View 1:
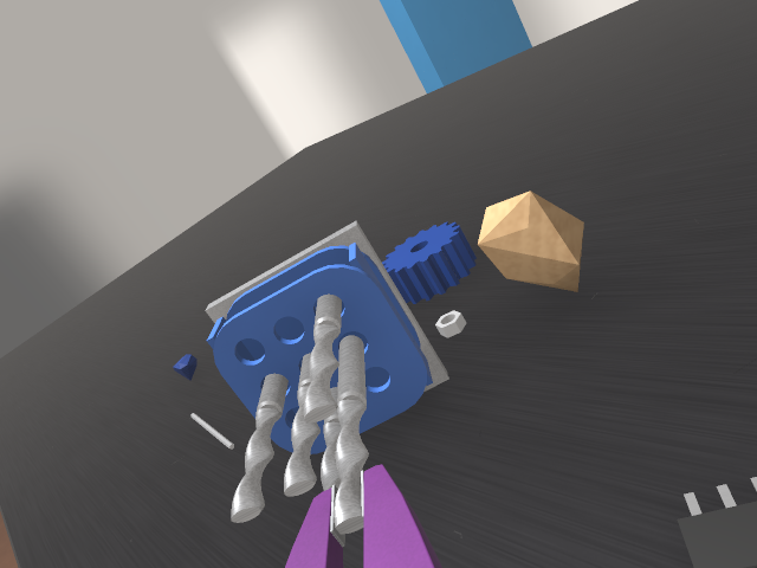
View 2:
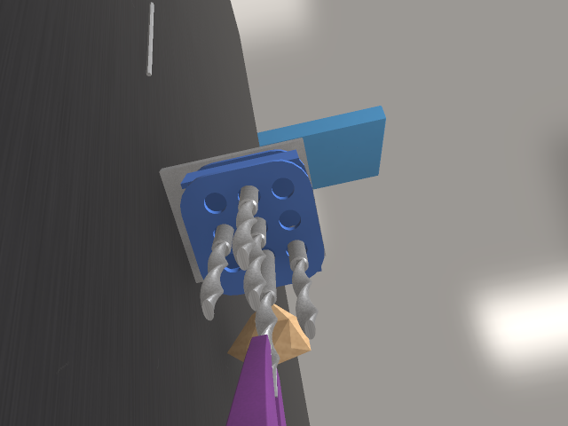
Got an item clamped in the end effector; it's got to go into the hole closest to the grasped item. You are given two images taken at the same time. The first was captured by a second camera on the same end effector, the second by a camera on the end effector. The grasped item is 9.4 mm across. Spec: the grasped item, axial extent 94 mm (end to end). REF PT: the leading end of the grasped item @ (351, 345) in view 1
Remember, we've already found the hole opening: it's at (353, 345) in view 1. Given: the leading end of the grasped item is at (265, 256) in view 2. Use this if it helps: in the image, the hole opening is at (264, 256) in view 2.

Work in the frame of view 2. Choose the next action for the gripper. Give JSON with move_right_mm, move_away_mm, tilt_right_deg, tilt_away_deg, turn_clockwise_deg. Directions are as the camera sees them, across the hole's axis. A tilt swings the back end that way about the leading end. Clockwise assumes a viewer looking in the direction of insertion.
{"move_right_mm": -0.6, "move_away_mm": 0.4, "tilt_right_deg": 0, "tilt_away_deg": 0, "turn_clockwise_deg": 0}
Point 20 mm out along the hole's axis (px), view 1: (353, 370)
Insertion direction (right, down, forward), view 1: [-0.04, -0.36, 0.93]
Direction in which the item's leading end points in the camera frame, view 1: [-0.05, -0.36, 0.93]
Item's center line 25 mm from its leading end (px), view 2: (266, 280)
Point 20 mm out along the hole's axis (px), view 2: (264, 274)
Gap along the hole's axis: 1 mm
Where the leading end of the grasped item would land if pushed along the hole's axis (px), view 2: (265, 255)
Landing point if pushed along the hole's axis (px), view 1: (351, 344)

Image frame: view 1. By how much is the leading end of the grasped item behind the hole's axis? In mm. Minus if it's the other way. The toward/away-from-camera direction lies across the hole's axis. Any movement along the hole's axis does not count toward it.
0
